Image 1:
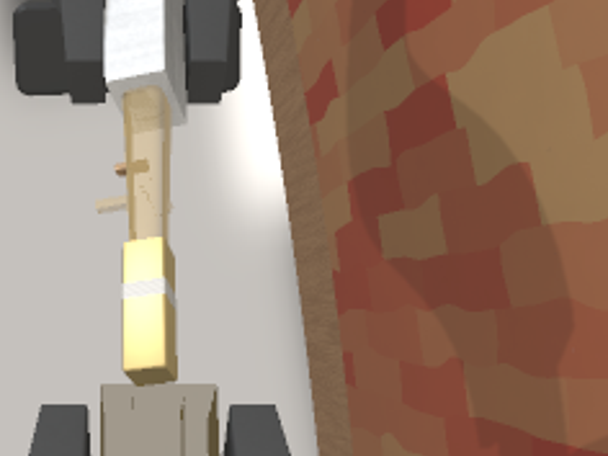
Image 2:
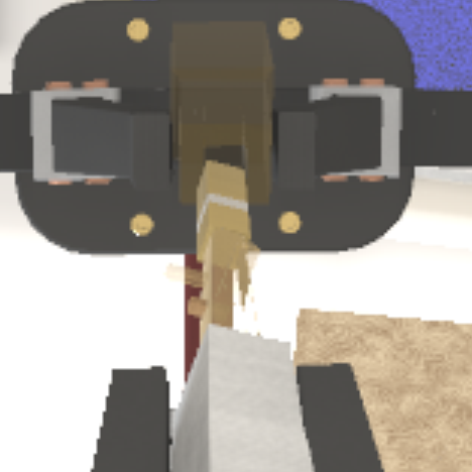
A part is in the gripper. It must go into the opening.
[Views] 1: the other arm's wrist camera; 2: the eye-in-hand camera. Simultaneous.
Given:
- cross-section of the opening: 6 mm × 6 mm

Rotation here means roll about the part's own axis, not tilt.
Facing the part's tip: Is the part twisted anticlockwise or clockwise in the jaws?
anticlockwise

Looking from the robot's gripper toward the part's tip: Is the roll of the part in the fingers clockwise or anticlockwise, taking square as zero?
clockwise

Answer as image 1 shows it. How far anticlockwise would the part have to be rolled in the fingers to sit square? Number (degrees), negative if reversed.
-17

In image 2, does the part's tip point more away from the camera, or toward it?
away

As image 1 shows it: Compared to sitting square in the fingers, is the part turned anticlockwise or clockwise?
anticlockwise
